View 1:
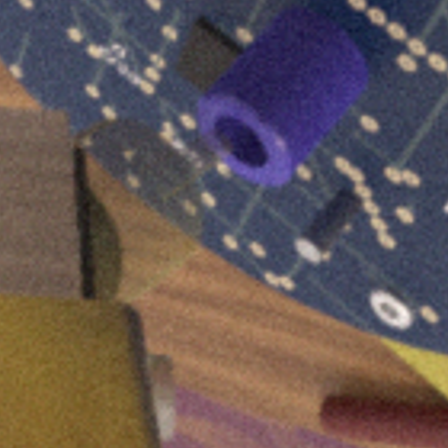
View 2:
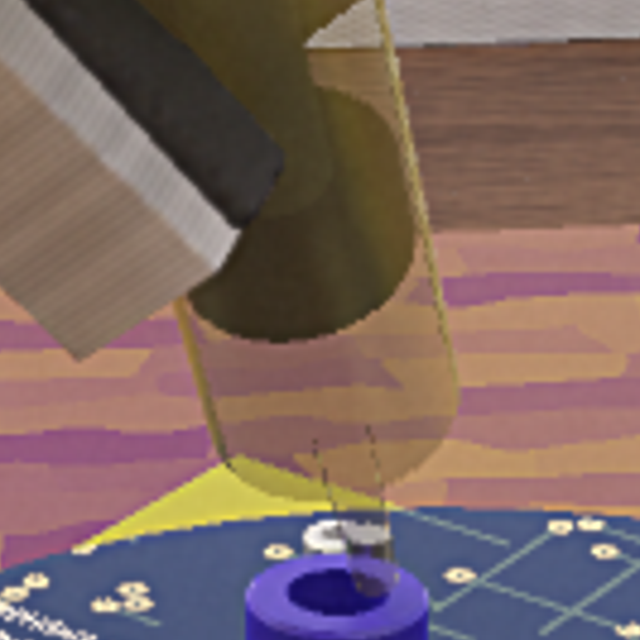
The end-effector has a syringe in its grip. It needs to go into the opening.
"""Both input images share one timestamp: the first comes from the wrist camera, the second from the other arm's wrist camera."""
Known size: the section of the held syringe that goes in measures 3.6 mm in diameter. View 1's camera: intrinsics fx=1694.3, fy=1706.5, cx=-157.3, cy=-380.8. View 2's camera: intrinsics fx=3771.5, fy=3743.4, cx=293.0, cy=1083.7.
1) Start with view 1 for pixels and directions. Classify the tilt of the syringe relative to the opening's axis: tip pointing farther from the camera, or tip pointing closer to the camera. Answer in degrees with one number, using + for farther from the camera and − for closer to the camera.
26
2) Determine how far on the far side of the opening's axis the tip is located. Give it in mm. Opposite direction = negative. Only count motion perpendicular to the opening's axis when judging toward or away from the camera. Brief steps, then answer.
View 1: tip at (219, 143), opening at (240, 142)
View 2: tip at (376, 578), opening at (337, 592)
Let g be the gap along the axis, d the offset away from view 1's camera, and s the offset to the right in view 1
s ≈ -1.5 mm
In view 1 it looks 1.7 mm out along the axis: 0.85 g + 0.52 d = 1.7
In view 2 it looks 2.4 mm across the axis (right is positive): 0.66 d - 0.75 s = 2.4
Solving: g = 0.8 mm, d = 1.9 mm
So: 1.9
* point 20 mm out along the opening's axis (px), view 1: (123, 274)
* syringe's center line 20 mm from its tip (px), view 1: (117, 206)
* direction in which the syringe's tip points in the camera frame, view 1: [0.65, -0.06, 0.76]
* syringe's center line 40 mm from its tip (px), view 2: (265, 126)
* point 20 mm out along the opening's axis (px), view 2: (343, 295)
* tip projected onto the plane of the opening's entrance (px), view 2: (376, 589)
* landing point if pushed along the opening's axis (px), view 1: (223, 138)
